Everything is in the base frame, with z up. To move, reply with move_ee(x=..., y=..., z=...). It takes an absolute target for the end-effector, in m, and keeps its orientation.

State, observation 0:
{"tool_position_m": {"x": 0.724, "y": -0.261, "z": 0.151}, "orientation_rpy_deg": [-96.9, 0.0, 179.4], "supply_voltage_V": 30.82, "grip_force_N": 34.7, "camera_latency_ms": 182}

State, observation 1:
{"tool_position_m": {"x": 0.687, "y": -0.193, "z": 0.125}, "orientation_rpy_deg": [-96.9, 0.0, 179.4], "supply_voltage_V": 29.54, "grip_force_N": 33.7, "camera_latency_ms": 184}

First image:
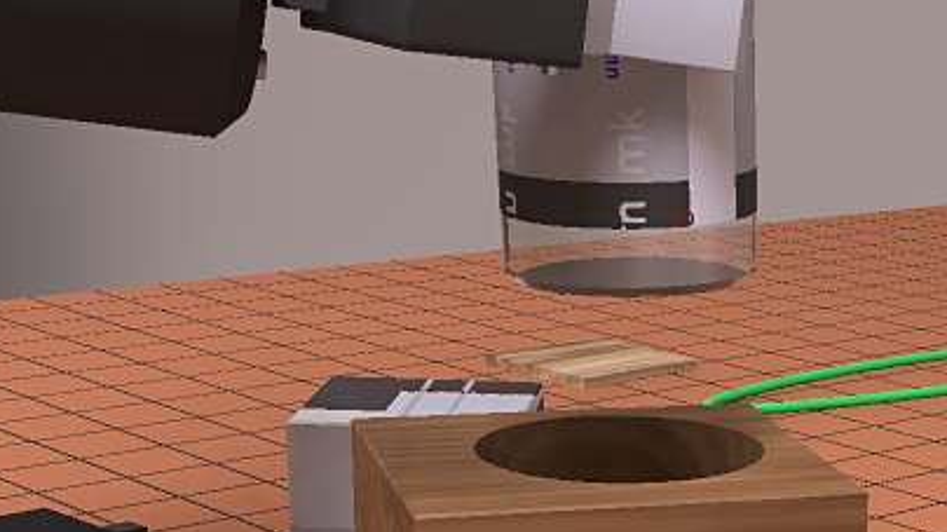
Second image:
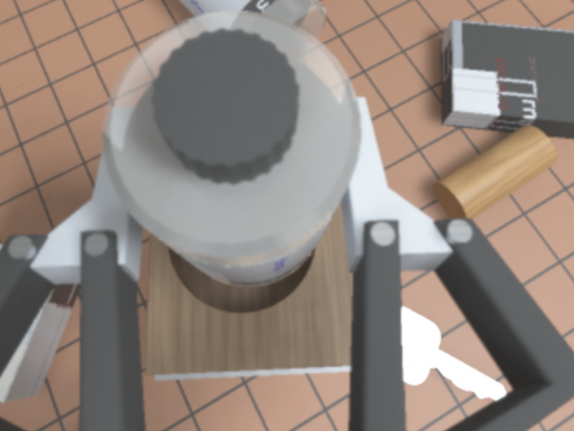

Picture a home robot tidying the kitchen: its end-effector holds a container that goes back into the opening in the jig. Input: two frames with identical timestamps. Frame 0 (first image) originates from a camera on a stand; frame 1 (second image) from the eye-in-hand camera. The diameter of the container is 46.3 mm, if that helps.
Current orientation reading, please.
[-96.9, 0.0, 179.4]

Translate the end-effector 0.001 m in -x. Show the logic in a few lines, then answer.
Now at {"x": 0.687, "y": -0.193, "z": 0.125}
Move by {"x": -0.001, "y": 0.000, "z": 0.000}
x: 0.687 - 0.001 = 0.686
y: -0.193 + 0.000 = -0.193
z: 0.125 + 0.000 = 0.125
So: move_ee(x=0.686, y=-0.193, z=0.125)

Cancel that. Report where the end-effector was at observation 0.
{"x": 0.724, "y": -0.261, "z": 0.151}
